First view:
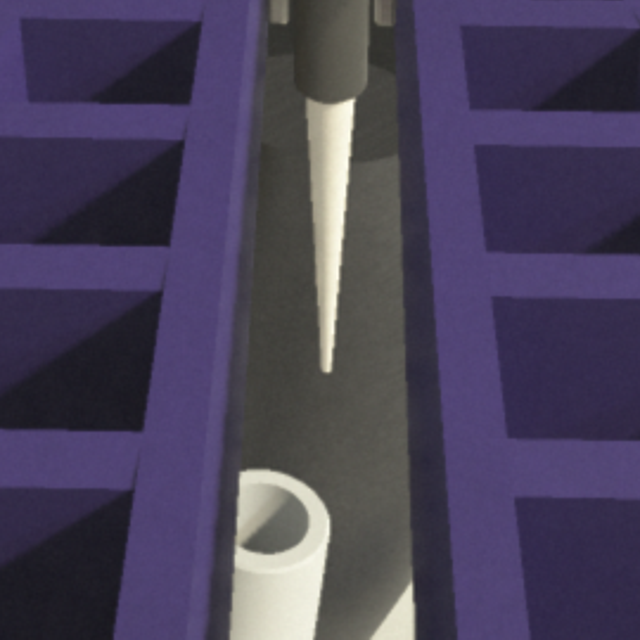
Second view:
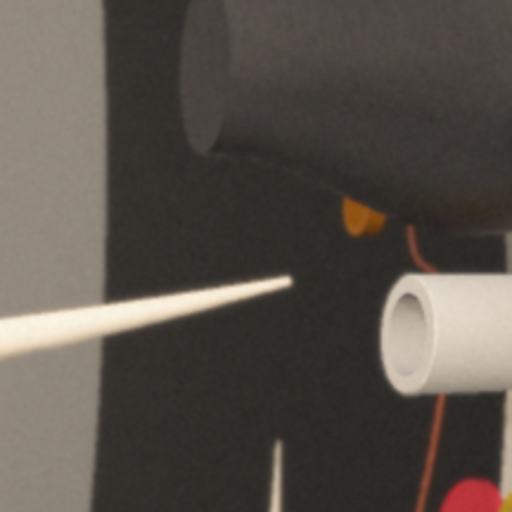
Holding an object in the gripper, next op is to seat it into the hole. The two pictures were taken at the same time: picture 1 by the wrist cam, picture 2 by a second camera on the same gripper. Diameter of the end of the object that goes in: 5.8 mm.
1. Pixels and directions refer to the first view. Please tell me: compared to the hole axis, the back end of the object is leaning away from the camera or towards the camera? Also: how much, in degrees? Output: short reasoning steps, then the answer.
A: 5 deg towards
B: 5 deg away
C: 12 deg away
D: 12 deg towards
If it were straight, the object would be seen about 51° from end-on
It's seen about 39° from end-on
Its back end leans 51 - 39 = 12° towards the camera, so its tip points away from the camera
Final answer: D

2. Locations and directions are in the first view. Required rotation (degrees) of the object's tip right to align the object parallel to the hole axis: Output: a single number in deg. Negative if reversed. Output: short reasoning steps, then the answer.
Tip at [326, 368]
50 mm back along its center line: [330, 74]
If it were straight, that would be at [375, 28]
The difference has a component of 38.2 px left
At about 8.4 px/mm, that's 38.2 / 8.4 = 4.5 mm
Its back end leans asin(4.5 / 50) = 5° that way, so its tip points right
Final answer: -5

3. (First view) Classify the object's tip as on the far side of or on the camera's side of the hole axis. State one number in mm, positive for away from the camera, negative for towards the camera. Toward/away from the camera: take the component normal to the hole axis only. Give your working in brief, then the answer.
The first view: tip at [326, 368], hole at [263, 517]
The second view: tip at [288, 281], hole at [406, 334]
Let g be the gap along the axis, d the offset away from the first view's camera, and s the offset to the right in the first view
s ≈ 5.4 mm
In the first view it looks 18.4 mm out along the axis: 0.73 g + 0.69 d - 0.01 s = 18.4
In the second view it looks -7.6 mm across the axis (down is positive): -0.67 d - 0.75 s = -7.6
Solving: g = 20.3 mm, d = 5.3 mm
Final answer: +5.3
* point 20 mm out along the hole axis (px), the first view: [280, 392]
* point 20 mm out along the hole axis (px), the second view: [289, 334]
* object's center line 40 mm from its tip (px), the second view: [27, 334]
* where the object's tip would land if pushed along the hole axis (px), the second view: [406, 282]
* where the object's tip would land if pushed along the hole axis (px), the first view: [308, 494]

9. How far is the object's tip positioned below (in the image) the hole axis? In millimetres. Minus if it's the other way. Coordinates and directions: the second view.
-7.6

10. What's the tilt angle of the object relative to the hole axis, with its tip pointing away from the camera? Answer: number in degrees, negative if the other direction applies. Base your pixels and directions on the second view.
+6
